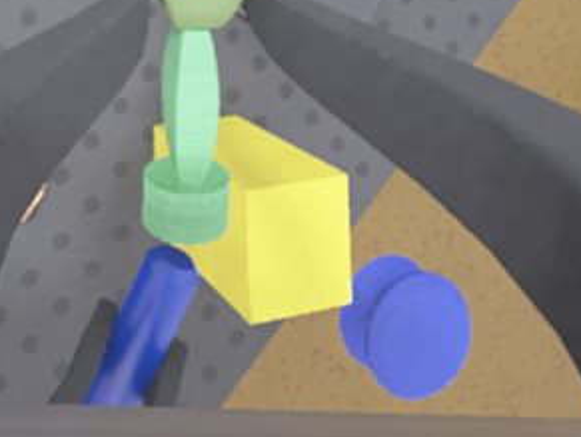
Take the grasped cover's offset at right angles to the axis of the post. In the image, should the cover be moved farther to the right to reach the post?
Yes

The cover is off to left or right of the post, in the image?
Left

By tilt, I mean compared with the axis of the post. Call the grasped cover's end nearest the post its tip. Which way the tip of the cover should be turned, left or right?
It should be turned to the left.

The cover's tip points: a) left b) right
b

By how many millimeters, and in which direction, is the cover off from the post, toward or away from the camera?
1.2 mm away from the camera

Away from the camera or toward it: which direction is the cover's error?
Away from the camera.

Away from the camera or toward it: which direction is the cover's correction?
Toward the camera.
